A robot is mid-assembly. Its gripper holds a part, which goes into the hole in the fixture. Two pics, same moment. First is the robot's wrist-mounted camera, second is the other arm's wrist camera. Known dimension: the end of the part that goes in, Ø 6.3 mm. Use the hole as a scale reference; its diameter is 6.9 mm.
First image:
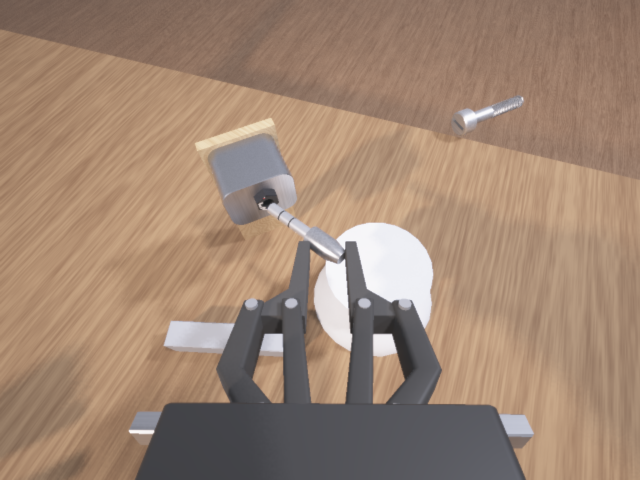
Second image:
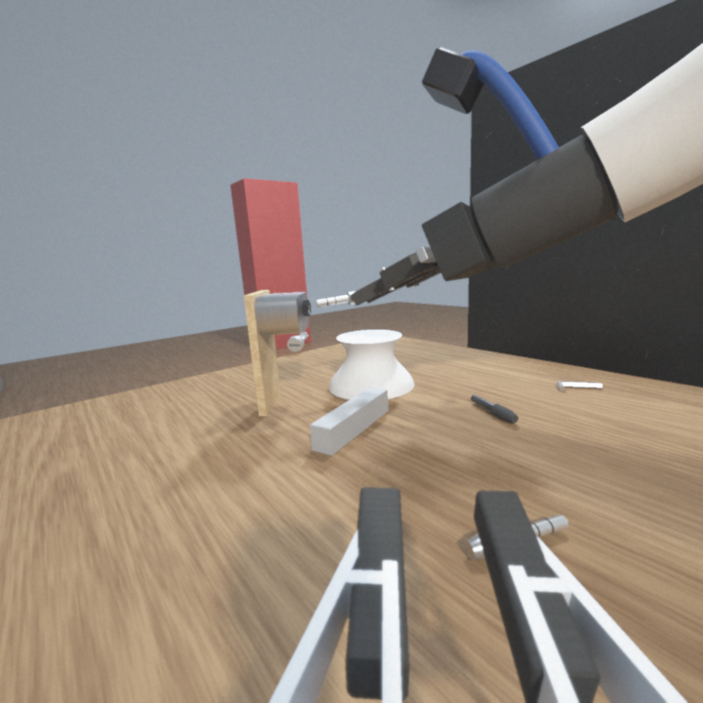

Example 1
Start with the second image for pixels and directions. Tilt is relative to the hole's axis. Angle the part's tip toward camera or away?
away
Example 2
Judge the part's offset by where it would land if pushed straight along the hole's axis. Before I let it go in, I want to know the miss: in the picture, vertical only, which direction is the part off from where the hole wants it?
Up
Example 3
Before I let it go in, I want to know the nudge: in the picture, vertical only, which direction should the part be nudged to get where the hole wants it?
Down
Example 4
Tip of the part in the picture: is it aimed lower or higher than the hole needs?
lower
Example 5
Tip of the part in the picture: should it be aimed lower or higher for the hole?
higher
